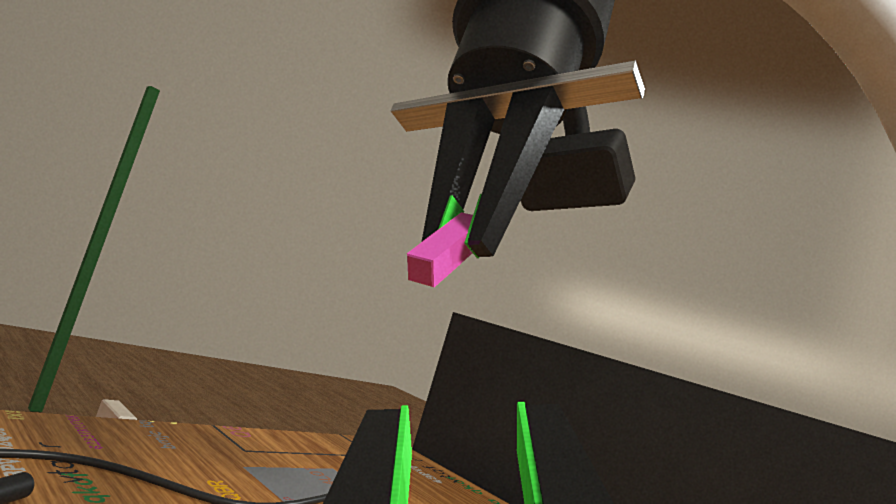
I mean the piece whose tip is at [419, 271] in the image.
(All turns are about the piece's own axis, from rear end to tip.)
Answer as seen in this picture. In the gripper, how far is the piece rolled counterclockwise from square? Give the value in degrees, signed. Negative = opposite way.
-14
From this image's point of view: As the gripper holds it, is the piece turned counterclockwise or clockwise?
clockwise
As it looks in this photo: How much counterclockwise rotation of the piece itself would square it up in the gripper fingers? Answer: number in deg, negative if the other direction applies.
+14
